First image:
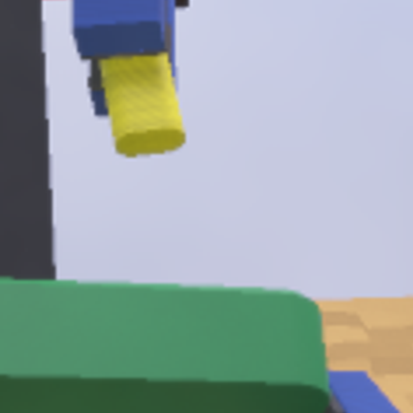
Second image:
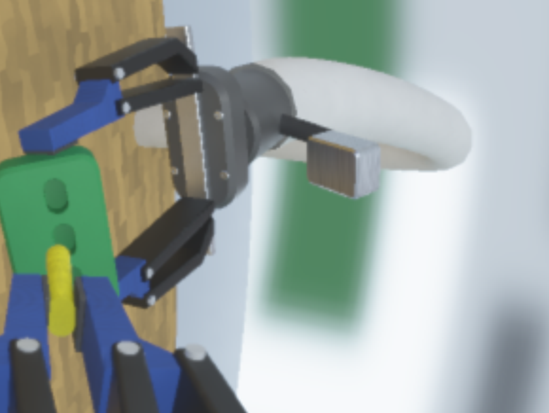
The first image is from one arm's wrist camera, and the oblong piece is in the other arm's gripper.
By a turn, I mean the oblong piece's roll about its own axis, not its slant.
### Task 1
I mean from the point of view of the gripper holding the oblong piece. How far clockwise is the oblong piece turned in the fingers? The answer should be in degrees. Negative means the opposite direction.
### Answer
-5
